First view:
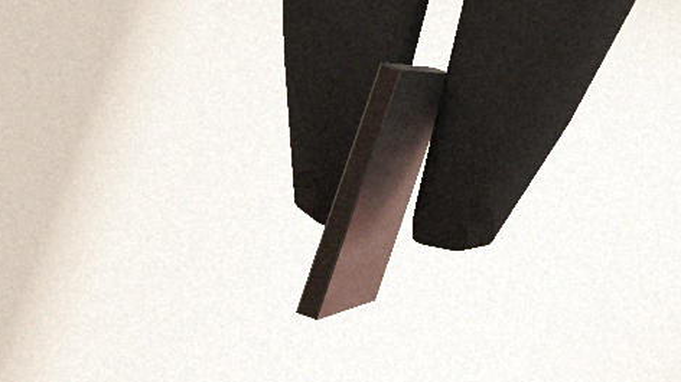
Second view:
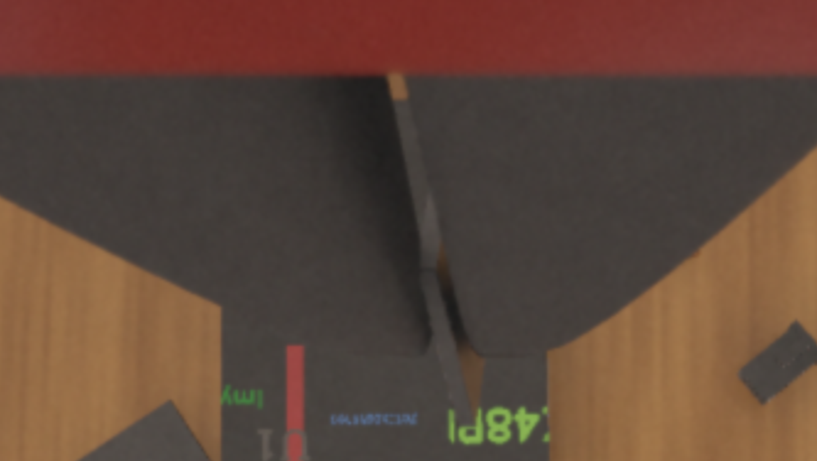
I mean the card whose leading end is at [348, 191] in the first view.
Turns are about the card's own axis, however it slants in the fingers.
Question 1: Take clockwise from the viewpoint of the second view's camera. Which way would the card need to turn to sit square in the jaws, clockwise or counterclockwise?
Clockwise
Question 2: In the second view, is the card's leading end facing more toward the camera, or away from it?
Away
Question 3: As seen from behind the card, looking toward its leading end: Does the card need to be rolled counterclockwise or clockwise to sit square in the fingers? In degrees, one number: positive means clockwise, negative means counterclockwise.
8
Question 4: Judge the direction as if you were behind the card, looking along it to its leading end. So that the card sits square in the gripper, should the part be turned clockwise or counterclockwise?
Clockwise
